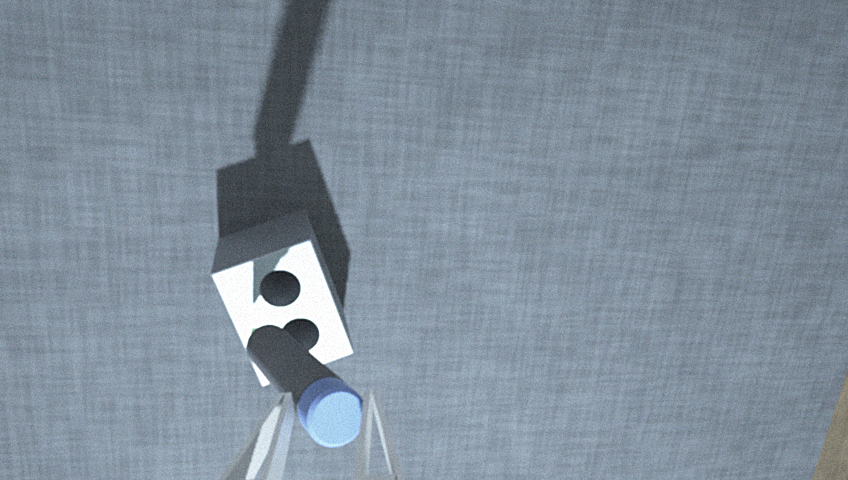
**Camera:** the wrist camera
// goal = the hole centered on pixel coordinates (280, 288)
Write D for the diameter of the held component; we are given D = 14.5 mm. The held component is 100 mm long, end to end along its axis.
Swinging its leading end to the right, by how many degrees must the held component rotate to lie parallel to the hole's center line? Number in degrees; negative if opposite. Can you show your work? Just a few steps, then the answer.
Leading end at (253, 329)
50 mm back along its center line: (286, 364)
If it were straight, that would be at (249, 402)
The difference has a component of 36.8 px to the right
At about 3.45 px/mm, that's 36.8 / 3.45 = 10.7 mm
Its rear end leans asin(10.7 / 50) = 12° that way, so its leading end points to the left
Final answer: 12
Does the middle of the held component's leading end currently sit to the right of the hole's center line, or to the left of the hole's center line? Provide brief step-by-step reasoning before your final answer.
Leading end at (253, 329), hole at (280, 288)
Gap along the axis ≈ 9.3 mm
Pushed straight in, it lands at (253, 318)
Its miss has a component of 26.9 px to the left
Scale that way ≈ 2.73 px/mm
Offset = 26.9 / 2.73 = 9.9 mm
Final answer: left
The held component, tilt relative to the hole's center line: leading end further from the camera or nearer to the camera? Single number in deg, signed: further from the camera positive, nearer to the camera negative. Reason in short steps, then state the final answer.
Leading end at (253, 329)
50 mm back along its center line: (286, 364)
If it were straight, that would be at (249, 402)
The difference has a component of 33.0 px nearer to the camera
At about 2.96 px/mm, that's 33.0 / 2.96 = 11.1 mm
Its rear end leans asin(11.1 / 50) = 13° that way, so its leading end points further from the camera
Final answer: 13
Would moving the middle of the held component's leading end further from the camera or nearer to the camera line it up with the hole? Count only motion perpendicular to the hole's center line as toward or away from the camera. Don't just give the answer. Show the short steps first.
Leading end at (253, 329), hole at (280, 288)
Gap along the axis ≈ 9.3 mm
Pushed straight in, it lands at (253, 318)
Its miss has a component of 29.8 px further from the camera
Scale that way ≈ 2.44 px/mm
Offset = 29.8 / 2.44 = 12.2 mm
Final answer: nearer
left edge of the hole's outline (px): (259, 288)
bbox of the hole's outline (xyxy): [259, 269, 301, 307]
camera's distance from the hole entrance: 26.1 cm
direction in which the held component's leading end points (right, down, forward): [-0.43, -0.11, 0.90]
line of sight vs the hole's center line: 22°
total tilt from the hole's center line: 18°
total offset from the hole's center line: 15.7 mm
